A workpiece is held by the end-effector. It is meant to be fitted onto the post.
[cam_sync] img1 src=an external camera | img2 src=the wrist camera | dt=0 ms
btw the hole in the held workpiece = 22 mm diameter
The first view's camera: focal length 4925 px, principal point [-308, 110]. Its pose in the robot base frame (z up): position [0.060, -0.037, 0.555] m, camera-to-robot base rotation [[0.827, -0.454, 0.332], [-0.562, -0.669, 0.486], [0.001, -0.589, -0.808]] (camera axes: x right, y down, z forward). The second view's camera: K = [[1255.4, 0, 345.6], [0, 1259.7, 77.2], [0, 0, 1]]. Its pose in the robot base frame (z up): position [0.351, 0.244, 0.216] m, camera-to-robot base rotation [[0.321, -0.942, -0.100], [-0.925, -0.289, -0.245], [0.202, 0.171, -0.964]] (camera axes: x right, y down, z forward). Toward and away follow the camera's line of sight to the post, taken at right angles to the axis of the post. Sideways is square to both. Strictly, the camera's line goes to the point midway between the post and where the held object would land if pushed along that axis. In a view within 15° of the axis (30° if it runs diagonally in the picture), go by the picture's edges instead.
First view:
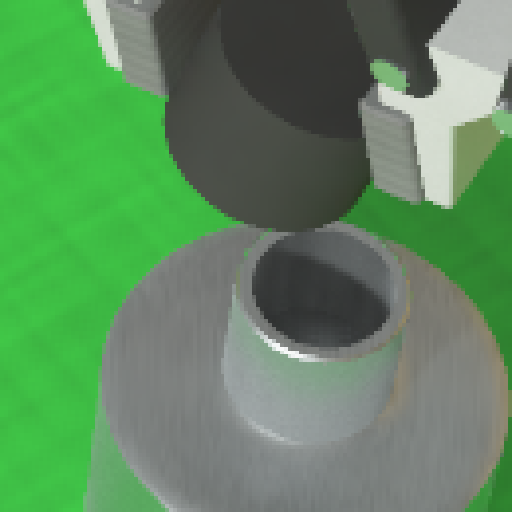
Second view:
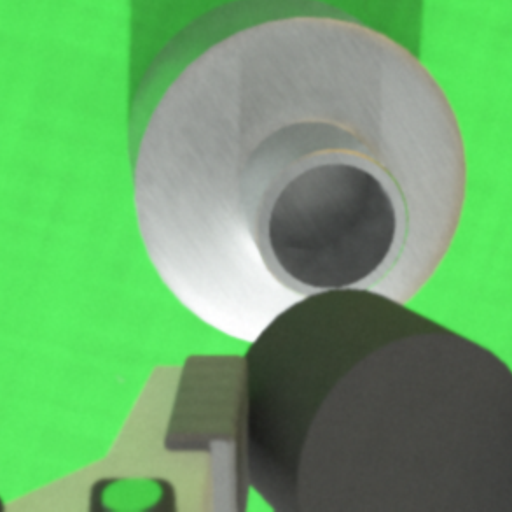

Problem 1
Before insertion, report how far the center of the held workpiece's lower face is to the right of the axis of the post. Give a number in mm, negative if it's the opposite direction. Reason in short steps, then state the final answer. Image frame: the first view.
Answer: Leading end at [267, 141], post at [323, 288]
Gap along the axis ≈ 35.4 mm
Pushed straight on, it lands at [239, 310]
Its miss has a component of 79.2 px to the left
Scale that way ≈ 8.24 px/mm
Offset = 79.2 / 8.24 = 9.6 mm
=> -9.6
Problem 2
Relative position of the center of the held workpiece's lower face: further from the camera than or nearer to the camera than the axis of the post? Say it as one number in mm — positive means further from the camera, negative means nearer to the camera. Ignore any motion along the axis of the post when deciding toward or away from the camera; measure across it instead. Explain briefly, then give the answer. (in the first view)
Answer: The first view: leading end at [267, 141], post at [323, 288]
The second view: leading end at [336, 402], post at [333, 226]
Let g be the gap along the axis, d the offset away from the first view's camera, and s the offset to the right in the first view
s ≈ -9.6 mm
In the first view it looks 15.6 mm out along the axis: 0.57 g + 0.82 d + 0.01 s = 15.6
In the second view it looks 16.0 mm out along the axis: 0.34 g - 0.93 d + 0.13 s = 16.0
Solving: g = 35.5 mm, d = -5.6 mm
=> -5.6
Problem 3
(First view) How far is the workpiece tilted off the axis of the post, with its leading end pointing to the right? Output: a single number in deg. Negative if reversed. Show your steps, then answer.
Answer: Leading end at [267, 141]
20 mm back along its center line: [324, 46]
If it were straight, that would be at [284, 37]
The difference has a component of 41.4 px to the right
At about 8.91 px/mm, that's 41.4 / 8.91 = 4.6 mm
Its tail end leans asin(4.6 / 20) = 13° that way, so its leading end points to the left
=> -13
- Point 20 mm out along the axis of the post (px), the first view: [341, 194]
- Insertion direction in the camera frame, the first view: [0.00, 0.59, 0.81]
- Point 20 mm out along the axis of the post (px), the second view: [364, 274]
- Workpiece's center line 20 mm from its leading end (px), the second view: [420, 465]
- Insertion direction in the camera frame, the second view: [-0.20, -0.17, 0.96]
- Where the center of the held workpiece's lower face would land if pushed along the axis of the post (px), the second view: [286, 293]
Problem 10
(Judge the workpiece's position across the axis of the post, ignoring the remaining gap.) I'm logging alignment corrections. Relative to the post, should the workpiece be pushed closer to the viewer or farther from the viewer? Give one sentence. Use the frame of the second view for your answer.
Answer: It should be pushed closer to the viewer.
